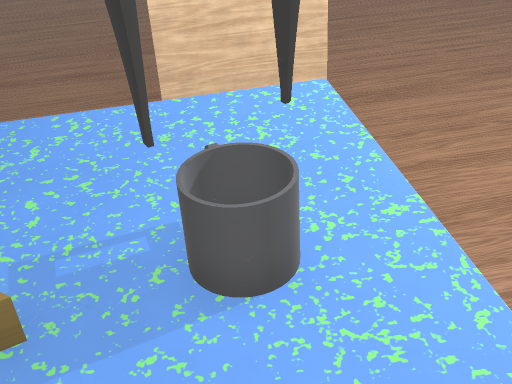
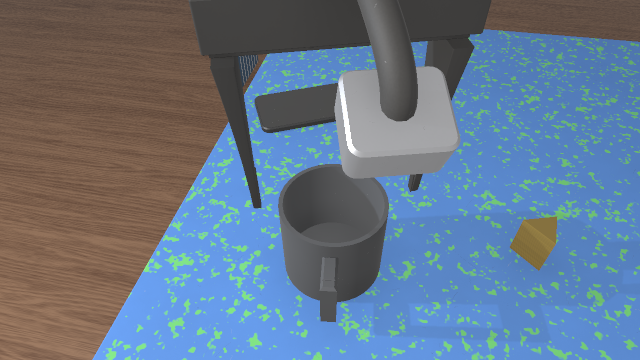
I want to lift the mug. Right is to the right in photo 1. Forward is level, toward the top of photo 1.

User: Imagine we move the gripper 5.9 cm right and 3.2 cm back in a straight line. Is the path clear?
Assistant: Yes
